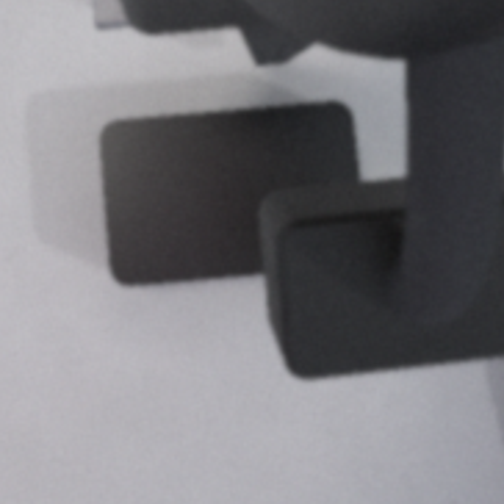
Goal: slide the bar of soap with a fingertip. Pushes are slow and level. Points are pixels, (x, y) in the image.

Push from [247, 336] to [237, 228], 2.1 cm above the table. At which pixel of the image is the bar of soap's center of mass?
[231, 192]

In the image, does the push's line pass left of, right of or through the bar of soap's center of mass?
Through it

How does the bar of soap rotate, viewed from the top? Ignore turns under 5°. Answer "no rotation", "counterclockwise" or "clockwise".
no rotation
